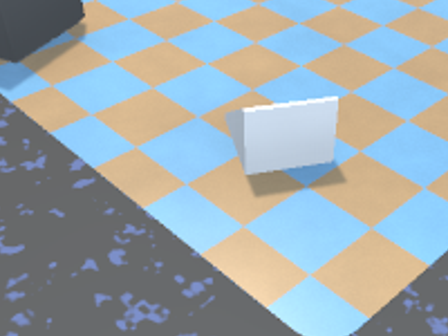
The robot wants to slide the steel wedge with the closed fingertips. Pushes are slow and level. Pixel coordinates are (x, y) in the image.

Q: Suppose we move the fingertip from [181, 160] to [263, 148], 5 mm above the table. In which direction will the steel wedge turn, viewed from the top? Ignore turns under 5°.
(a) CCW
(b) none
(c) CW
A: a
